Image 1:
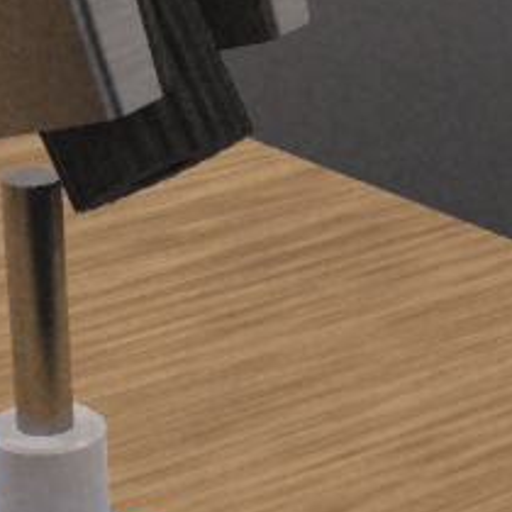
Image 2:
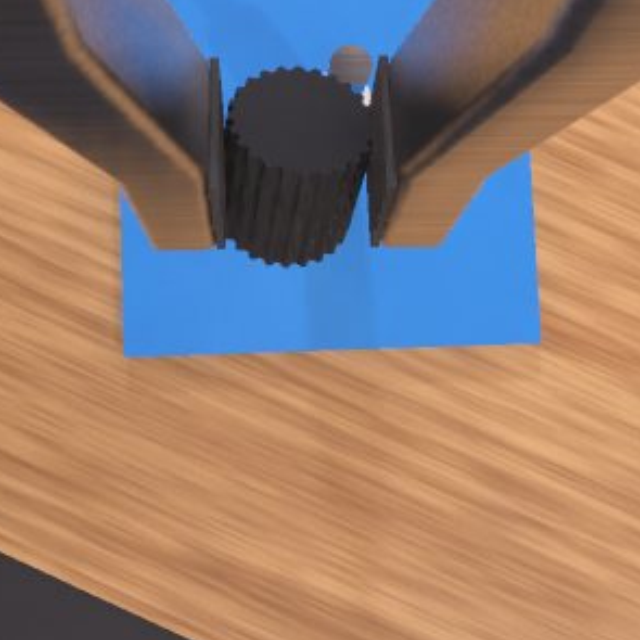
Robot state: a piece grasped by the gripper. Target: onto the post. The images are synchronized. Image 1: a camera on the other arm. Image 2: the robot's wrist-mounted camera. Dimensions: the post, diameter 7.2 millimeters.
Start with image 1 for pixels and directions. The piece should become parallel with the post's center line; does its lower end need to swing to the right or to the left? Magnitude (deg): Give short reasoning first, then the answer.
Lower end at [164, 171]
10 mm back along its center line: [124, 84]
If it were straight, that would be at [161, 78]
The difference has a component of 36.5 px to the left
At about 9.62 px/mm, that's 36.5 / 9.62 = 3.8 mm
Its upper end leans asin(3.8 / 10) = 22° that way, so its lower end points to the right
Final answer: 22° left
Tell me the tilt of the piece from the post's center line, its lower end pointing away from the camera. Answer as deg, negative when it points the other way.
-24
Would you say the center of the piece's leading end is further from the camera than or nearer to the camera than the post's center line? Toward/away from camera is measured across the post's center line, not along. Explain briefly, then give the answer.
Image 1: lower end at [164, 171], post at [30, 176]
Image 2: lower end at [283, 212], post at [351, 65]
Let g be the gap along the axis, d the offset away from image 1's camera, and s the offset to the right in image 1
s ≈ 14.8 mm
In image 1 it looks -0.1 mm out along the axis: 0.95 g + 0.31 d - 0.01 s = -0.1
In image 2 it looks -24.5 mm out along the axis: 0.27 g + 0.76 d - 0.59 s = -24.5
Solving: g = 7.7 mm, d = -23.5 mm
Final answer: nearer
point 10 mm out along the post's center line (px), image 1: [25, 92]
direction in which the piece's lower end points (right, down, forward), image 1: [0.42, 0.91, 0.07]
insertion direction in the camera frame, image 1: [0.01, 0.89, 0.46]
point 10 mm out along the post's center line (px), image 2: [356, 49]
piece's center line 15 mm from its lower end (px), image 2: [296, 148]
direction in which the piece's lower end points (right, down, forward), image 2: [-0.11, 0.61, 0.79]
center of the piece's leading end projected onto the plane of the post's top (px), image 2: [282, 218]
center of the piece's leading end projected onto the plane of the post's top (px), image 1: [166, 241]
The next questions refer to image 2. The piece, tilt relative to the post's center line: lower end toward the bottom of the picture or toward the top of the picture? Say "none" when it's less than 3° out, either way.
down
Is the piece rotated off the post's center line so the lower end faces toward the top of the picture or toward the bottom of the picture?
down
